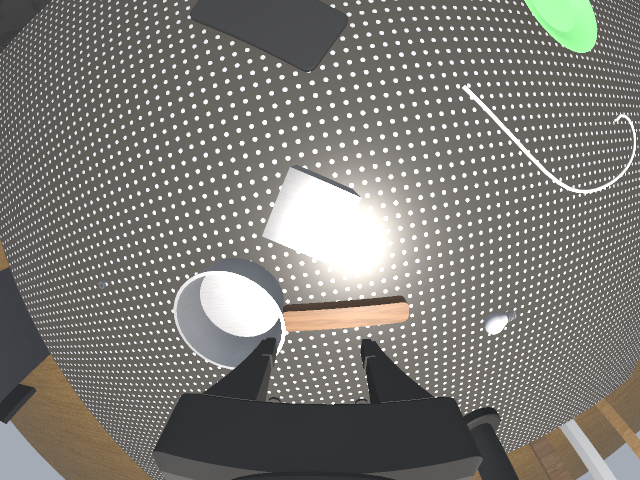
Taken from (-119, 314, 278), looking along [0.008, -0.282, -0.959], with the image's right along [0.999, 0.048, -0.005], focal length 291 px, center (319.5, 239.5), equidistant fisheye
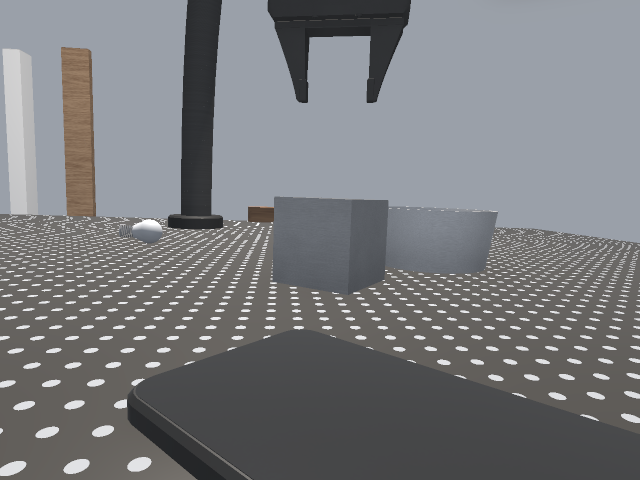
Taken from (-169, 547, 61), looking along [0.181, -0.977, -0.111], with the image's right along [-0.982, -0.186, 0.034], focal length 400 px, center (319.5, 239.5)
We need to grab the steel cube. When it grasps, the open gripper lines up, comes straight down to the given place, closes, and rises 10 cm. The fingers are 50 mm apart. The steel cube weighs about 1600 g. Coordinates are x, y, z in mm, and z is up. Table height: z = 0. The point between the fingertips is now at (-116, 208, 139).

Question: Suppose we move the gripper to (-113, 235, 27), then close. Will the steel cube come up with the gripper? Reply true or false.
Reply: false

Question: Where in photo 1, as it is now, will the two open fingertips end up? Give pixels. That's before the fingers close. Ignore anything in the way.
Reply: (296, 245) and (351, 246)

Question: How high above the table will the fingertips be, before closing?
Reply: 27 mm
